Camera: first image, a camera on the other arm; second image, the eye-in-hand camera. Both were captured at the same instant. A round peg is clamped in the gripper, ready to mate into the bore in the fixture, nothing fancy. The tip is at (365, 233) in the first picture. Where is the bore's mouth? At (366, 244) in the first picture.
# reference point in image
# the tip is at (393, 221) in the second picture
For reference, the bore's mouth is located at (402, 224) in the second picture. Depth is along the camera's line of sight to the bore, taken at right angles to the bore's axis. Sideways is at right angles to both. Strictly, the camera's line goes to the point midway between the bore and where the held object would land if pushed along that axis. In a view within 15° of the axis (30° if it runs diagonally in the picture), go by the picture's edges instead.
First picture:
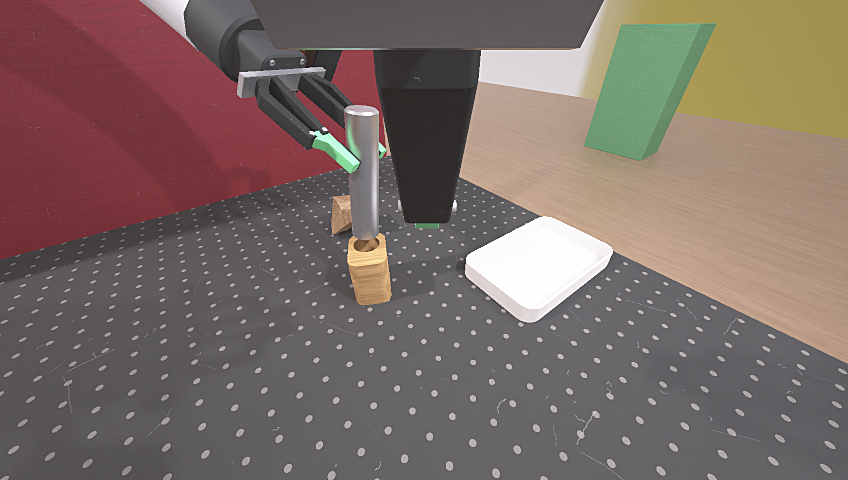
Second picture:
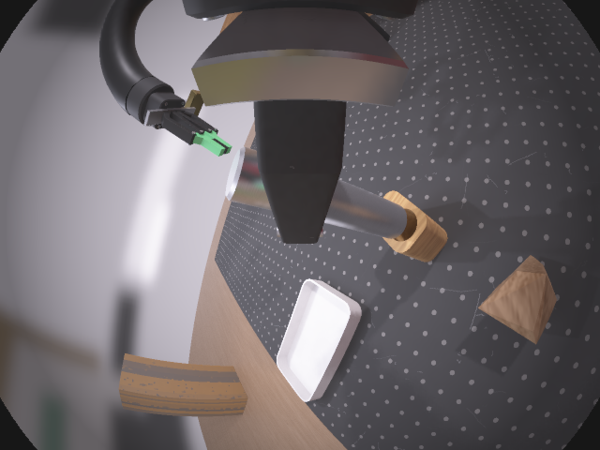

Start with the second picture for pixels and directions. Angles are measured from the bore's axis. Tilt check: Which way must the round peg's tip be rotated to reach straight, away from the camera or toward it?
The tip must be rotated 2° away from the camera.
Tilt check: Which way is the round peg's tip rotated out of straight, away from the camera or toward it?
The tip is rotated 2° toward the camera.
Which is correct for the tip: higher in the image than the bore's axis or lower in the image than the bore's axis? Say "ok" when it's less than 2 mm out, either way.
ok
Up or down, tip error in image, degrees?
Up 6°
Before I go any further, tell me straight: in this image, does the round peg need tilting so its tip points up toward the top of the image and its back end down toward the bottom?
No
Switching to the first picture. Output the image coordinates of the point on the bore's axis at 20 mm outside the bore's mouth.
(364, 230)
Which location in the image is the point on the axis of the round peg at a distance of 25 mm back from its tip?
(365, 215)
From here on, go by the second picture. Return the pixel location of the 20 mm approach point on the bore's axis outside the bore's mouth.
(391, 218)
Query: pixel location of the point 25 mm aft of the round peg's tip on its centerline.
(375, 215)
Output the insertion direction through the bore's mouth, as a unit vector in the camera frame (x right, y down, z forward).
[0.81, 0.27, 0.52]
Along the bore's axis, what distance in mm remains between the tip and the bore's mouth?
14.5 mm
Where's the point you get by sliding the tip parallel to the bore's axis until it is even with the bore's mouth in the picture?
(401, 226)
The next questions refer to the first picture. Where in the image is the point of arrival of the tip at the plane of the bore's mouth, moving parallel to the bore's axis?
(367, 243)
